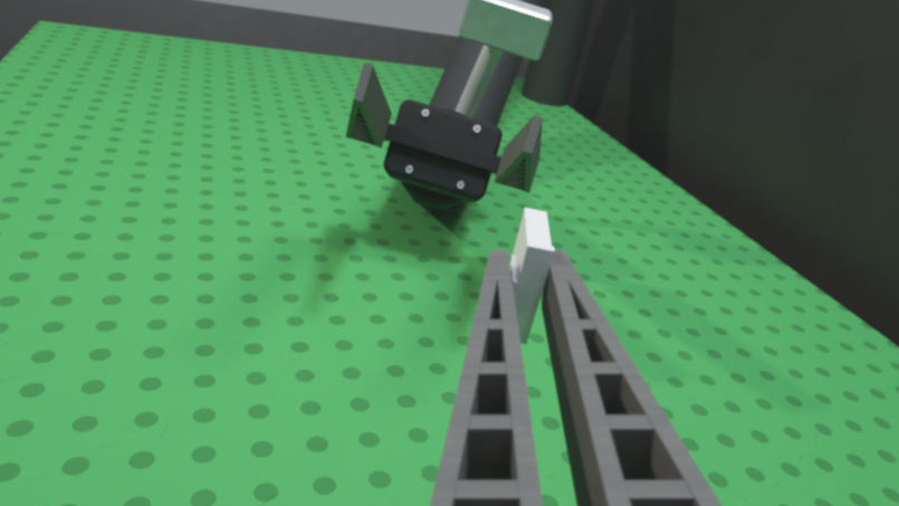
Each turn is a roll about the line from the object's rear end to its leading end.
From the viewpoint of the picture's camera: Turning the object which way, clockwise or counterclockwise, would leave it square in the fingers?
Counterclockwise
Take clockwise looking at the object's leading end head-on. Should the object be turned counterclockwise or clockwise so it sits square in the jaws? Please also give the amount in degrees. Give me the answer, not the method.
11° clockwise
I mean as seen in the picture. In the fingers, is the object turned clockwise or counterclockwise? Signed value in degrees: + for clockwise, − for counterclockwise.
11
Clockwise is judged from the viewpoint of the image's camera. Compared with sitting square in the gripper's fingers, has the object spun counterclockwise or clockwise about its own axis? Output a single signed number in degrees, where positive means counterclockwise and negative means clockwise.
-11
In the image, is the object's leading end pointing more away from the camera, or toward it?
Away
